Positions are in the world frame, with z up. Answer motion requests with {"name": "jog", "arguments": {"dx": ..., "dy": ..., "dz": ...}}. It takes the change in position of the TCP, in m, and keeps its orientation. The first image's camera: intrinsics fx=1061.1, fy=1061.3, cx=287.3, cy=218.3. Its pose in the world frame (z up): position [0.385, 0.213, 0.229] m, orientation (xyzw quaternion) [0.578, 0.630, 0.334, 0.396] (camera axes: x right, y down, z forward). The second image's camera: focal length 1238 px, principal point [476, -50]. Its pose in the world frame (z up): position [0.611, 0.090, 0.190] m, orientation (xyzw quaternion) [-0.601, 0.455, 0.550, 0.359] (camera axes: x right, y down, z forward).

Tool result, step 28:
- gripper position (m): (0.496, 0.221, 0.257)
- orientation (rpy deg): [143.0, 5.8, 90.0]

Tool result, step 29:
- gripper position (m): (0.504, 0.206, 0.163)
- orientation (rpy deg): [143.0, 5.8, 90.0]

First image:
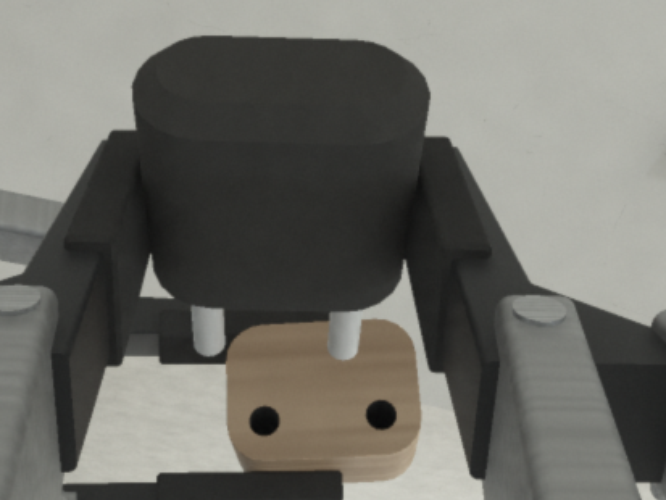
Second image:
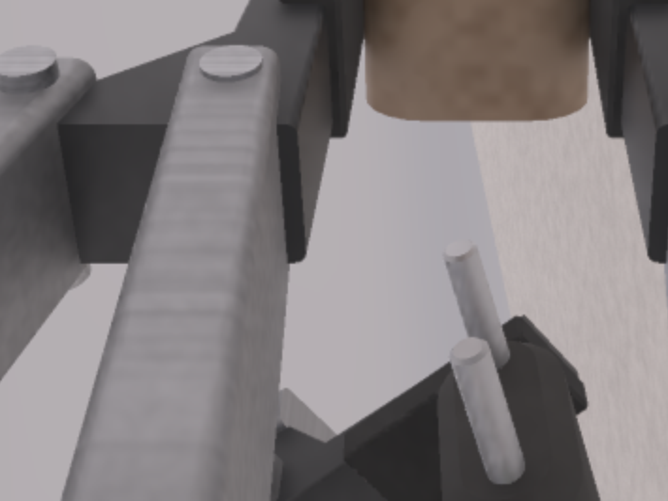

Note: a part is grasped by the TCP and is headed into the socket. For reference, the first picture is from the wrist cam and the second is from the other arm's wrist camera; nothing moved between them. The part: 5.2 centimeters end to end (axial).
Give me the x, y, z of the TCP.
(0.504, 0.206, 0.163)
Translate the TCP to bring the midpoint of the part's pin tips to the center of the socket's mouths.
{"name": "jog", "arguments": {"dx": 0.025, "dy": 0.008, "dz": 0.002}}
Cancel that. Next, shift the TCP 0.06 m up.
{"name": "jog", "arguments": {"dx": 0.000, "dy": 0.000, "dz": 0.060}}
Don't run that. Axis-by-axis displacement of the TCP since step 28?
(0.008, -0.015, -0.094)
